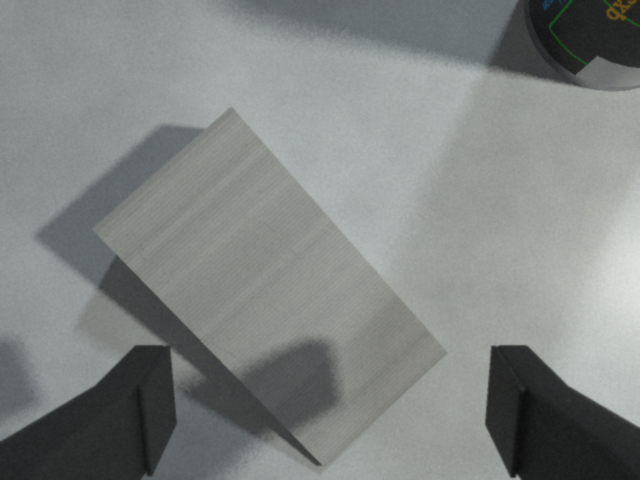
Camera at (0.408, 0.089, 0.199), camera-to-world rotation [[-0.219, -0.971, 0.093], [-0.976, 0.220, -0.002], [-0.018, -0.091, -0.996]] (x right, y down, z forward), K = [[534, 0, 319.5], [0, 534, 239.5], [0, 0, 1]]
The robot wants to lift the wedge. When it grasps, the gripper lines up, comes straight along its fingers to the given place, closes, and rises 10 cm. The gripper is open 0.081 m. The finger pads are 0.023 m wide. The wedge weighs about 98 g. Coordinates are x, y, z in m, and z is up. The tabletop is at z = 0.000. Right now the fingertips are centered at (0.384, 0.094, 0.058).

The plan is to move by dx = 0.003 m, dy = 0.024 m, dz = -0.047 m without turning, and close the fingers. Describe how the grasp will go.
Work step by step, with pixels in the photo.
Open fingertips: (144, 367) and (378, 367)
Their height above the table: 0.011 m
Way in: clear.
The fingers overlap it by 0.004 m from their tips.
They meet a corner or a slope.
That's too steep for friction to hold.
Answer: It slips out as the fingers close.

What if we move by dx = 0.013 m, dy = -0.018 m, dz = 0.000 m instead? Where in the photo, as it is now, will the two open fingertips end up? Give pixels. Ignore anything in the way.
(232, 320) and (543, 320)

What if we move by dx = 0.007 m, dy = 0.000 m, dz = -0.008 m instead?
(177, 353) and (472, 353)

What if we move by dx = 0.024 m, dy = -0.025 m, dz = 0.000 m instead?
(247, 275) and (556, 274)

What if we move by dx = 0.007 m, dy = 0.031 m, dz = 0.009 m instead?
(35, 392) and (367, 392)

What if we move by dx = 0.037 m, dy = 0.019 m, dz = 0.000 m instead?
(77, 261) and (382, 260)

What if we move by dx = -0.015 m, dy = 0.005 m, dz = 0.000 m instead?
(167, 446) and (484, 447)
